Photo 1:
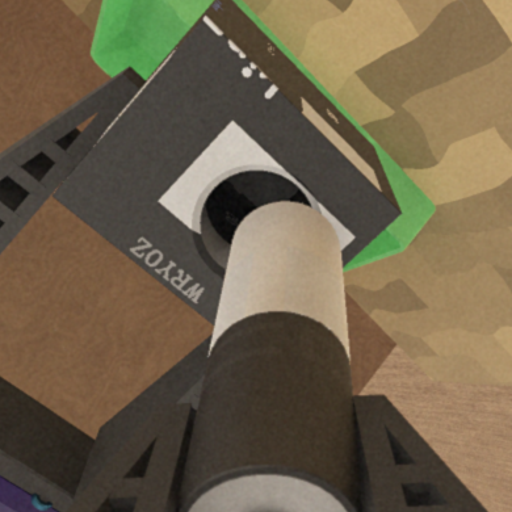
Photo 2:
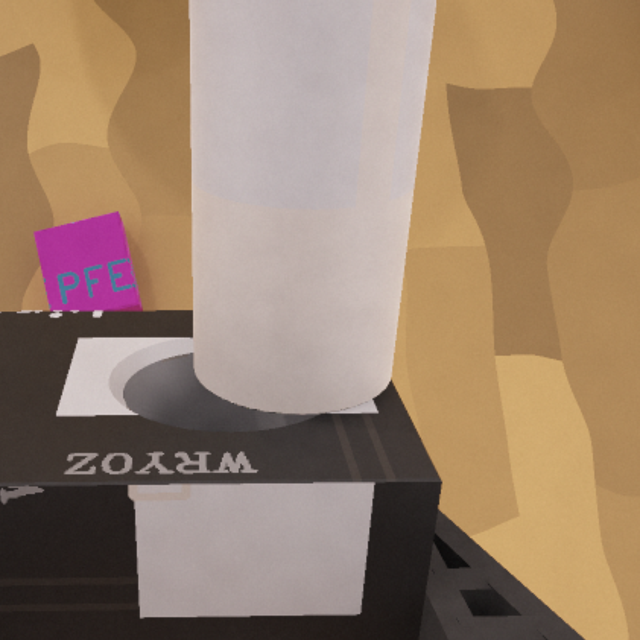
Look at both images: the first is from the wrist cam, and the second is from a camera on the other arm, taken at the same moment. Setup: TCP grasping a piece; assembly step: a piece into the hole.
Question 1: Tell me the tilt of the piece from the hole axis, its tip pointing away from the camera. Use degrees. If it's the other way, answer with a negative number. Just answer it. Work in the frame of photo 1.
-2
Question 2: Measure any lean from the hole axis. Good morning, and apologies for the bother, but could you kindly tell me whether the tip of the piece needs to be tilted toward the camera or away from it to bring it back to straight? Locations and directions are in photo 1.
Away
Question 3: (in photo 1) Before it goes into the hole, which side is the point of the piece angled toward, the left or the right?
It's angled toward the right.
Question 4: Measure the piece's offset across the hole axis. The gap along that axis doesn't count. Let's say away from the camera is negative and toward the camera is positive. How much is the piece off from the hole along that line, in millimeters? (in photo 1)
-3.8 mm
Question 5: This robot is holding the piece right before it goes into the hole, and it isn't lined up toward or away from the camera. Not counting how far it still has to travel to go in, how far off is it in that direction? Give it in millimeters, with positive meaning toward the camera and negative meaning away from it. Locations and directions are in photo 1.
-3.8 mm
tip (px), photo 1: [286, 252]
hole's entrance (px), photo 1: [257, 229]
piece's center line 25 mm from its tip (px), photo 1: [281, 327]
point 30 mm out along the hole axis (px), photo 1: [253, 312]
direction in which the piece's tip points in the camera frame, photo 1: [-0.01, -0.53, 0.85]
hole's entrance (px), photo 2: [226, 377]
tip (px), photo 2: [291, 369]
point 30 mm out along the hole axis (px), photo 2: [230, 18]
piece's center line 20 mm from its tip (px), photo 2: [303, 148]
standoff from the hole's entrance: 0.6 mm
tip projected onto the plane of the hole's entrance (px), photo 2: [291, 375]
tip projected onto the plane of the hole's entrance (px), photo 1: [286, 251]
